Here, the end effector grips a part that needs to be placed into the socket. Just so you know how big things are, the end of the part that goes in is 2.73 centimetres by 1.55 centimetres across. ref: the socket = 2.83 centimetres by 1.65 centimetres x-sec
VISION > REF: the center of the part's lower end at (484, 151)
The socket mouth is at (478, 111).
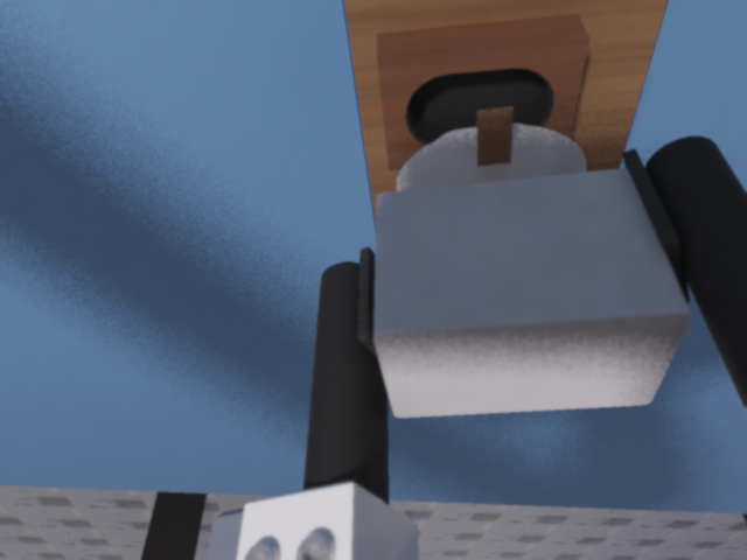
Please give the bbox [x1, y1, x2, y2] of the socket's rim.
[408, 71, 551, 147]

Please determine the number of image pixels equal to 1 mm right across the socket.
5.1

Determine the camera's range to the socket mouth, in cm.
11.9 cm

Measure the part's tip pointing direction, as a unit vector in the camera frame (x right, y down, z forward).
[0.02, -0.77, 0.64]

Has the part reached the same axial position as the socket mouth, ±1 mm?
No

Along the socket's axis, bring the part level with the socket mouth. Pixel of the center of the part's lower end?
(478, 121)

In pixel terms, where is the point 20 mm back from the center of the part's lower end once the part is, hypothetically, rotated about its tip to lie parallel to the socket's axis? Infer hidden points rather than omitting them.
(498, 225)

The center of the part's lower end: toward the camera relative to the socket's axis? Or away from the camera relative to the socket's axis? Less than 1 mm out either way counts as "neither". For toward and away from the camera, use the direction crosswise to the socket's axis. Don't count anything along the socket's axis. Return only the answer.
Away

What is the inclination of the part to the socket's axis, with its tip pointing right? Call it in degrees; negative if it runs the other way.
+1

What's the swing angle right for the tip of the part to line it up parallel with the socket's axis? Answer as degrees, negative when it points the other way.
-1

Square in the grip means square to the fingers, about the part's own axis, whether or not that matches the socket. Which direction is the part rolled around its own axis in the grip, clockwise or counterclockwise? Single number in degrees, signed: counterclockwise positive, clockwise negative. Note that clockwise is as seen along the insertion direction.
-20

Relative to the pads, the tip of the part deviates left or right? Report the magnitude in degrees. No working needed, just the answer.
1 degree right

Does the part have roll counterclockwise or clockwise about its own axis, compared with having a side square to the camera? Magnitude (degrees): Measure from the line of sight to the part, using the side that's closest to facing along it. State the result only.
8 degrees clockwise

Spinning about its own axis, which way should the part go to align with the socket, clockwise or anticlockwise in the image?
It should go clockwise.
